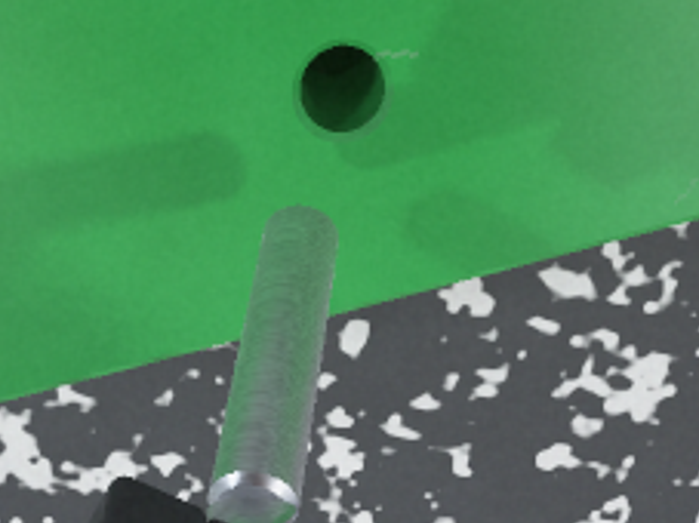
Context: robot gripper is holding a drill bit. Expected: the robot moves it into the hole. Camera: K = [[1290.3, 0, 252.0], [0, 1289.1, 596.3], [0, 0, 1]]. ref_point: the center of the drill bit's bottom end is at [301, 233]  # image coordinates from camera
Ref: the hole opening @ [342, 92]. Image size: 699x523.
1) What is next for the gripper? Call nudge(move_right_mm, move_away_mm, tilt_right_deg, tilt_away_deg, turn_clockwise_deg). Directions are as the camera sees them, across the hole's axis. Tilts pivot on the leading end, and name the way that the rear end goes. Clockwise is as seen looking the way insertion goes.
nudge(4.0, -5.8, 10, -12, 0)
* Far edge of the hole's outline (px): [347, 134]
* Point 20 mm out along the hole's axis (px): [361, 200]
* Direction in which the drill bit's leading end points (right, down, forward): [0.13, -0.79, 0.60]
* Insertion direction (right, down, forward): [0.00, -0.63, 0.78]
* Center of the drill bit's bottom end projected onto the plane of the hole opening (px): [297, 179]
